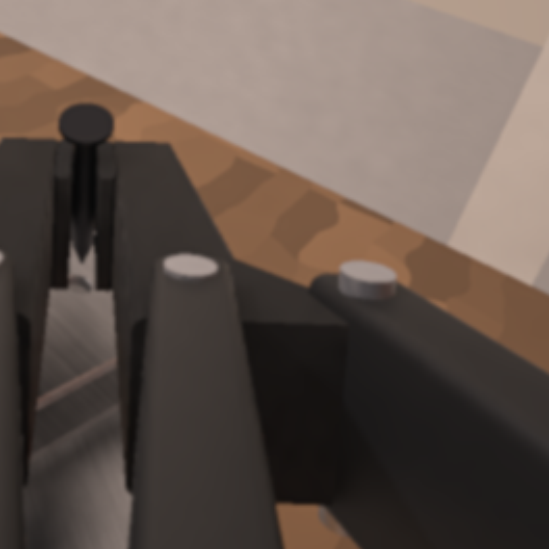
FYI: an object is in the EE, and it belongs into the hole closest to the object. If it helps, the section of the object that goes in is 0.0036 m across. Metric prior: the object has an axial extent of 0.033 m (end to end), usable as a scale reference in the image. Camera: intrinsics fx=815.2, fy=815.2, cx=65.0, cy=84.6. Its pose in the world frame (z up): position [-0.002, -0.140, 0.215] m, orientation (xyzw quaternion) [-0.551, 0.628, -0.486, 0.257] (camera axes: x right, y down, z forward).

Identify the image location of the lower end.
(81, 262)
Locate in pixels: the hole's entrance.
(78, 284)
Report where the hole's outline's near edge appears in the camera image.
(76, 291)
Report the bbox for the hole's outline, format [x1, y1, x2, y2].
[66, 276, 91, 292]
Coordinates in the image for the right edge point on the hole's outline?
(91, 287)
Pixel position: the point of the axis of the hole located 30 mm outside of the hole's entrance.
(122, 127)
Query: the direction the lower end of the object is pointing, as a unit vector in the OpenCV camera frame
[-0.01, 0.74, 0.67]
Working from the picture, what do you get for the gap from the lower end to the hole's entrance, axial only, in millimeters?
3 mm
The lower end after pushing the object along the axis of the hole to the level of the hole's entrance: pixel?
(78, 276)
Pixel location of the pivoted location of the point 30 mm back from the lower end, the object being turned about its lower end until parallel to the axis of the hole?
(125, 105)
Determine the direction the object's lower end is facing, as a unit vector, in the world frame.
[0.25, -0.27, -0.93]
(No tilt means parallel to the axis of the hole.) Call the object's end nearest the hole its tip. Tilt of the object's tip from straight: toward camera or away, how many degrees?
Away, 20°
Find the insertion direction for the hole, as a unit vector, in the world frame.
[0.00, 0.00, -1.00]
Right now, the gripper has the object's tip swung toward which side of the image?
Right
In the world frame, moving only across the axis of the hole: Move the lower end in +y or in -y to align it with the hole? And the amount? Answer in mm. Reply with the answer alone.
0 mm
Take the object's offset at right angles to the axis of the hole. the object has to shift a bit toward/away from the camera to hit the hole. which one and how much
toward, 2 mm
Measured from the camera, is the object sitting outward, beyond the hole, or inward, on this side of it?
Outward
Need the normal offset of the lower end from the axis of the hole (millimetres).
2 mm
